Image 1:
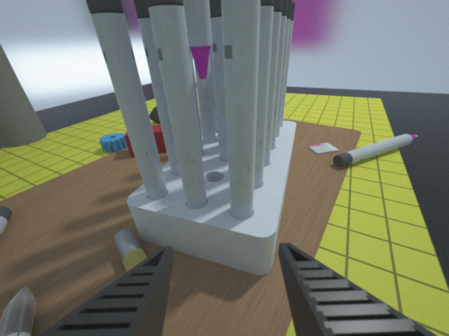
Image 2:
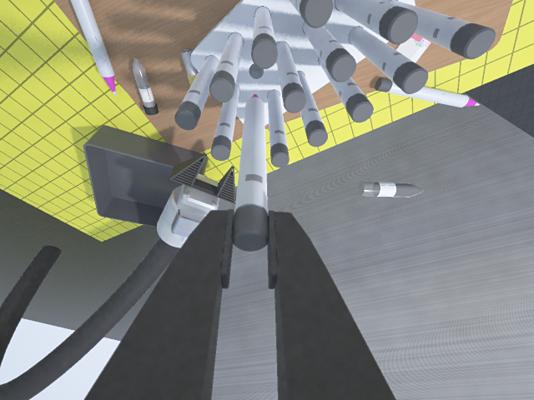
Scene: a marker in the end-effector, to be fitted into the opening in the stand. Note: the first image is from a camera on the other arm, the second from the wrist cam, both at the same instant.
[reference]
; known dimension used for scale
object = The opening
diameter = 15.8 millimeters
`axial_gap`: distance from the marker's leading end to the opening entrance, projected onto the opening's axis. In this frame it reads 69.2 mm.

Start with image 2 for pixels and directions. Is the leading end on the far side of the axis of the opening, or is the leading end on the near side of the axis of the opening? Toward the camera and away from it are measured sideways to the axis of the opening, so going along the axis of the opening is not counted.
Near side
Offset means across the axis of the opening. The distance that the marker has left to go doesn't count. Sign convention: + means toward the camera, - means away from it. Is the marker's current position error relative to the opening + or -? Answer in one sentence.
The error is +.
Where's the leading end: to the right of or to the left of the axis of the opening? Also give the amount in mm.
0 mm
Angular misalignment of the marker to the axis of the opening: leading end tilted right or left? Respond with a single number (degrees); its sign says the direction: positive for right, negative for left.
0
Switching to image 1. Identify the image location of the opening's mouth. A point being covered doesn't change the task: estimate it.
(214, 176)
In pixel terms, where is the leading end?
(204, 88)
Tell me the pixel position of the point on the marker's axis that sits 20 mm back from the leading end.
(200, 54)
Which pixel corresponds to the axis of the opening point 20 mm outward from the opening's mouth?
(212, 155)
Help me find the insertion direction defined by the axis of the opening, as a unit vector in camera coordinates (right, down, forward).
[0.05, 0.85, 0.53]
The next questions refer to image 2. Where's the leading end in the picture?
(255, 94)
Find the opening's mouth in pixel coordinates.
(256, 71)
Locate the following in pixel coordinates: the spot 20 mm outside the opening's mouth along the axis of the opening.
(256, 77)
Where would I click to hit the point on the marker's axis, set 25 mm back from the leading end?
(254, 106)
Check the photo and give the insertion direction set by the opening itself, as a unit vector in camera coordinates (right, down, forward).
[-0.02, -0.72, 0.69]
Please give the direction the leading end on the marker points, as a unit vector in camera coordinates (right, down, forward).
[-0.02, -0.72, 0.69]
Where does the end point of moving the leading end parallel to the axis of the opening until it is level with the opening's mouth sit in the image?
(256, 67)
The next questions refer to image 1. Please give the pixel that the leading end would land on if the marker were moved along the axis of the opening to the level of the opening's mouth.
(212, 174)
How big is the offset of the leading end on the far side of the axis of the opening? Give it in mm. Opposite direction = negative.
3
